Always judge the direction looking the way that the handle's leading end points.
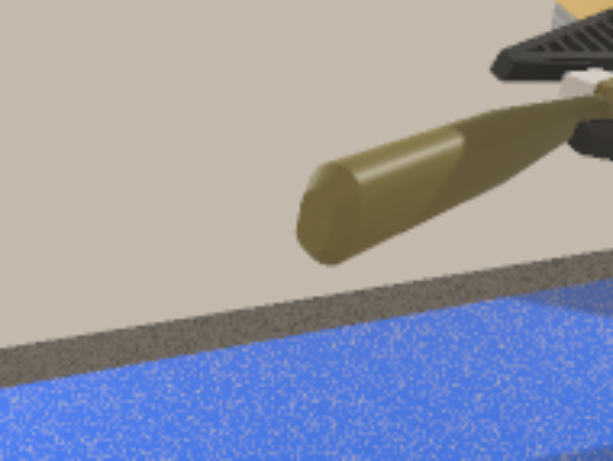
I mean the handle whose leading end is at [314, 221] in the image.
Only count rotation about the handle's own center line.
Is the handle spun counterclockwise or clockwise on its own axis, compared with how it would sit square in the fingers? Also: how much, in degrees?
Clockwise, 18°
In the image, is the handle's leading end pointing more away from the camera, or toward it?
Toward
